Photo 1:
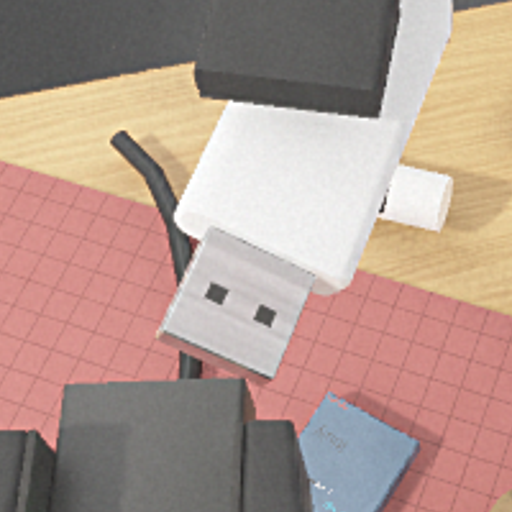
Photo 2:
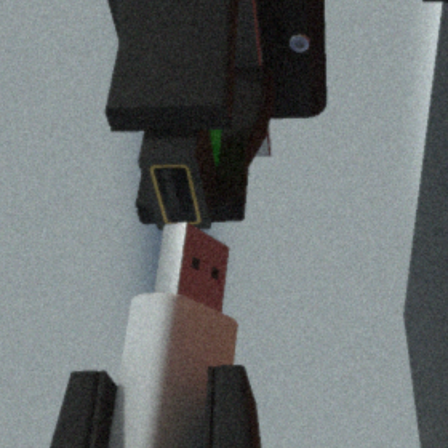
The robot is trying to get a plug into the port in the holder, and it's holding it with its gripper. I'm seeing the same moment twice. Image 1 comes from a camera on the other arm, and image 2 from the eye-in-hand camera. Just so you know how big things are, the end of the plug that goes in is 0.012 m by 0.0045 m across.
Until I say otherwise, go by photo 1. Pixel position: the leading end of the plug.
(213, 360)
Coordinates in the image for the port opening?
(163, 398)
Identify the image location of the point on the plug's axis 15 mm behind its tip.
(270, 230)
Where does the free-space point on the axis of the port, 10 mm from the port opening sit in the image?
(171, 303)
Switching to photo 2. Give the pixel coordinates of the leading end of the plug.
(198, 235)
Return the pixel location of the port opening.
(176, 195)
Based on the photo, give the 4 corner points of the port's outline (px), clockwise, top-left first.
(152, 167), (185, 166), (198, 221), (167, 222)
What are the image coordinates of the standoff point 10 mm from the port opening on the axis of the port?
(168, 243)
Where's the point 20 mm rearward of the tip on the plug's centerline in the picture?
(181, 360)
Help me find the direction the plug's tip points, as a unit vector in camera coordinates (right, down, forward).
[0.05, -0.94, 0.34]
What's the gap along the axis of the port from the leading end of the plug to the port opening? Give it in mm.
5.3 mm
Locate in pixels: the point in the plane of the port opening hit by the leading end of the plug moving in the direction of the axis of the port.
(201, 211)
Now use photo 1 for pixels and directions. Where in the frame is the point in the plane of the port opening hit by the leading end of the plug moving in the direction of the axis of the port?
(210, 410)
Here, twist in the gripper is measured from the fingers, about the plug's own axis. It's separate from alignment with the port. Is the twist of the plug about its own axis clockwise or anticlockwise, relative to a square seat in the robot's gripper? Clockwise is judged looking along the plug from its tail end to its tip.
anticlockwise
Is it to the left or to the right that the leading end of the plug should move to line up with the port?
left
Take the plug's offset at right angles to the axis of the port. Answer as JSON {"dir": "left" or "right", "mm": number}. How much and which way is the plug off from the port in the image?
{"dir": "right", "mm": 4.4}
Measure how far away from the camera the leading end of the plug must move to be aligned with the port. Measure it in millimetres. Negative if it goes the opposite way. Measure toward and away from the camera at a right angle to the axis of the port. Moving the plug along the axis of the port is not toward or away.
-2.5
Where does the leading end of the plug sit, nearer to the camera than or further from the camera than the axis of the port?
further
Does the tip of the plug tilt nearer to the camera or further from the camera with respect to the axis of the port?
further
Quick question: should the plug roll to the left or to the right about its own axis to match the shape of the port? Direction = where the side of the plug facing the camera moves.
left
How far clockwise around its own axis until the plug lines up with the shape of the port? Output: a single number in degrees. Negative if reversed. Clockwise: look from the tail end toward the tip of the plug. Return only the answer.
23.8
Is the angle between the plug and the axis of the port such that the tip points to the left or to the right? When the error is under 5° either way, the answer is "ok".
left
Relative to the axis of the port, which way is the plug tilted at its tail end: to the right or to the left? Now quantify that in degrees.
right, 19.5°
